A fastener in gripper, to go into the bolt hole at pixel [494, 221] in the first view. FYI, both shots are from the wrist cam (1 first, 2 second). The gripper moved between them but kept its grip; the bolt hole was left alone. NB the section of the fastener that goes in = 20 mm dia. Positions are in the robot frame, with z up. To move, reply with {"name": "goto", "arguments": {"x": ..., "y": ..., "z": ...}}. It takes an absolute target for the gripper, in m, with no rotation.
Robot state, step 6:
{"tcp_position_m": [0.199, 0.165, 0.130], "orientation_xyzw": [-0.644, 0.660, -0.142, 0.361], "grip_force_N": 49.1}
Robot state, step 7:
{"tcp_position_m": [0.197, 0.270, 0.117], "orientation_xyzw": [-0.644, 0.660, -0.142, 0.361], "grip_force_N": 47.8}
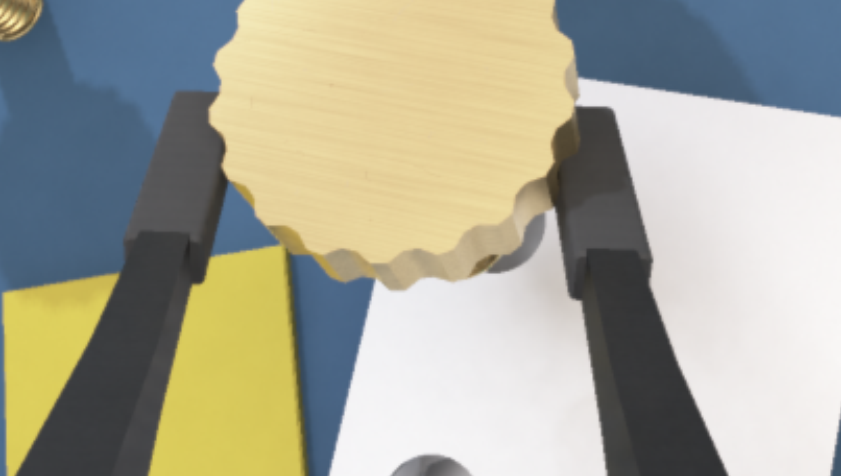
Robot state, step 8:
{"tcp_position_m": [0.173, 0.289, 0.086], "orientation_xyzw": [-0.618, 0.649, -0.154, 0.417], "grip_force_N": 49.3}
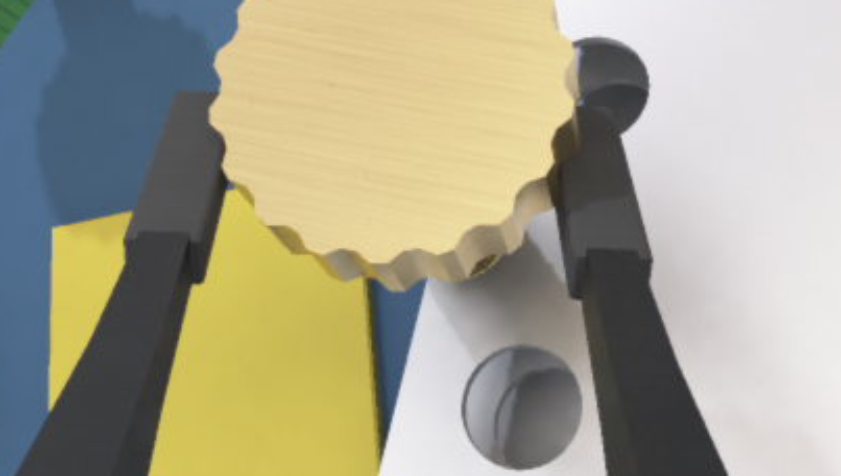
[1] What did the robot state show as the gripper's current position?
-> [0.173, 0.289, 0.086]
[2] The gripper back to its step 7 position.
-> {"name": "goto", "arguments": {"x": 0.197, "y": 0.270, "z": 0.117}}
